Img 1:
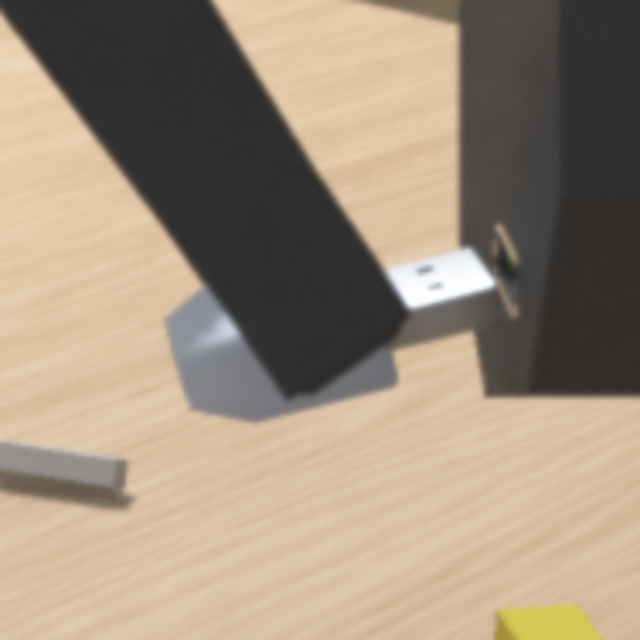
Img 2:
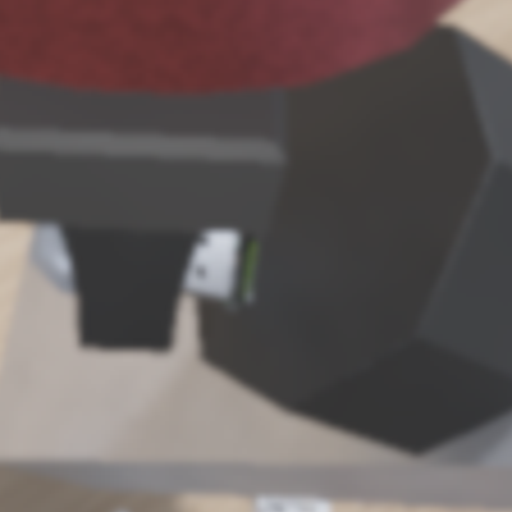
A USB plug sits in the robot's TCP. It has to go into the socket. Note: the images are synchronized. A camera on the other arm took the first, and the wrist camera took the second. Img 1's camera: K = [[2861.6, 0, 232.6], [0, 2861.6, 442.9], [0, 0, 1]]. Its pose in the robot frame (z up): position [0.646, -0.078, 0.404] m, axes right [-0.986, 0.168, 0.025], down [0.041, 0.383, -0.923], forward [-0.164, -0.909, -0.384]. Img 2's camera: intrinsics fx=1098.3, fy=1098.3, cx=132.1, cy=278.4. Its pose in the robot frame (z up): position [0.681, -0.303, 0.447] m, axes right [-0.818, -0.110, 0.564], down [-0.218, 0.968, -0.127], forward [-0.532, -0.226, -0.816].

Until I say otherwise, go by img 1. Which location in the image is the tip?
[487, 285]
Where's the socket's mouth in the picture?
[506, 270]
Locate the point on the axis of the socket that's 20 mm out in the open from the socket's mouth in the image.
[313, 270]
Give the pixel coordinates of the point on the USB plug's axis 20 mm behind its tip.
[299, 332]
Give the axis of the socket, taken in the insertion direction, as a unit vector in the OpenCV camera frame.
[1.00, 0.00, 0.08]
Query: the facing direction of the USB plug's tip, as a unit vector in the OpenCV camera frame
[0.97, -0.25, 0.05]
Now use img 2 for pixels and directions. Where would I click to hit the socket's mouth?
[242, 268]
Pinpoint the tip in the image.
[227, 266]
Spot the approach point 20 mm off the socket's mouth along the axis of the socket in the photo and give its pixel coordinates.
[146, 228]
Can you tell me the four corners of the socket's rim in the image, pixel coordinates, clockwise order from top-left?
[239, 235], [258, 231], [246, 302], [226, 305]
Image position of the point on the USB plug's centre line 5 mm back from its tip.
[200, 259]
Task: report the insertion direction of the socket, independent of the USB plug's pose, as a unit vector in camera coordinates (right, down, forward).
[0.80, 0.31, 0.51]
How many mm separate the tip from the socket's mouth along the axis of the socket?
1.9 mm
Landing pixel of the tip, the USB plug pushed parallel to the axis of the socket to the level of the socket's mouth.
[236, 269]
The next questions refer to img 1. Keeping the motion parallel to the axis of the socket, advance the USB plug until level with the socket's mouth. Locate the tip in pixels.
[505, 285]
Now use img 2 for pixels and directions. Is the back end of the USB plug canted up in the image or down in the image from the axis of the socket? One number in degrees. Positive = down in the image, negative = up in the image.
9
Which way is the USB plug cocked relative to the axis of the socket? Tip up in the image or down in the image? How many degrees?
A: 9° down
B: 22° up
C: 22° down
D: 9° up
D
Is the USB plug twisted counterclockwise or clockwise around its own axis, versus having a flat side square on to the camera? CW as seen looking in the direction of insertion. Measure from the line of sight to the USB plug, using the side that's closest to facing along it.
Counterclockwise
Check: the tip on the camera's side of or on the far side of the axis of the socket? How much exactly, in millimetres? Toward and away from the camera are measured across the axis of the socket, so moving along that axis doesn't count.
1.5 mm to the far side
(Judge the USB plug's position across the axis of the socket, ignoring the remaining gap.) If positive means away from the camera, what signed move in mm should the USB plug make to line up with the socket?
-1.5 mm
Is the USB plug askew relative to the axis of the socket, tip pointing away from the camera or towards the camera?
Towards
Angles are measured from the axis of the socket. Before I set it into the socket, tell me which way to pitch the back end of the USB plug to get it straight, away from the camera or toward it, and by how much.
Toward the camera by 11°
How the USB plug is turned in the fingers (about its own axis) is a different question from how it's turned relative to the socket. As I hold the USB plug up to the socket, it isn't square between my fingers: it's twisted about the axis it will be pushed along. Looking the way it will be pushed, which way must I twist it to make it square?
Counterclockwise
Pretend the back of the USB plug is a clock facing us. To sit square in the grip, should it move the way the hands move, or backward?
It should move backward, 14°.
